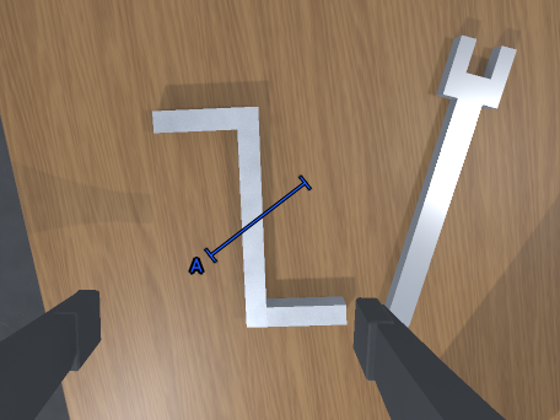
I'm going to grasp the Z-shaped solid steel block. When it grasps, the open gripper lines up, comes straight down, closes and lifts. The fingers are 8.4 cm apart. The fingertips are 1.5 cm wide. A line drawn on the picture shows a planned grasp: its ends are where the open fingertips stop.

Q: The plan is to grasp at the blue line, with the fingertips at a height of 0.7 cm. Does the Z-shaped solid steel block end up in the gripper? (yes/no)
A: yes
